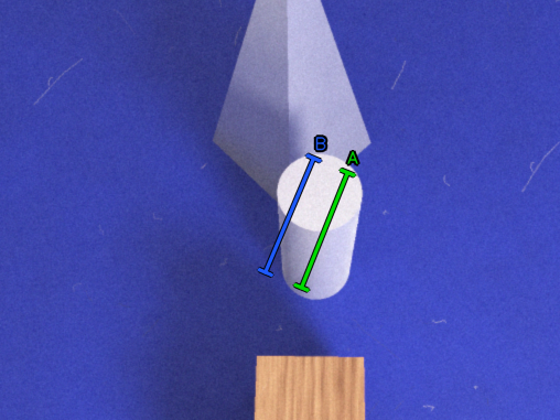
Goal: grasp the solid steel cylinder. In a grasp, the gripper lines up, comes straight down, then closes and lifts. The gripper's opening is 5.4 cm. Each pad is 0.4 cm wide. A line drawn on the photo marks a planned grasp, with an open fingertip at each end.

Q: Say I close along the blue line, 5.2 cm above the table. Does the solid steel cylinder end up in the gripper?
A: No
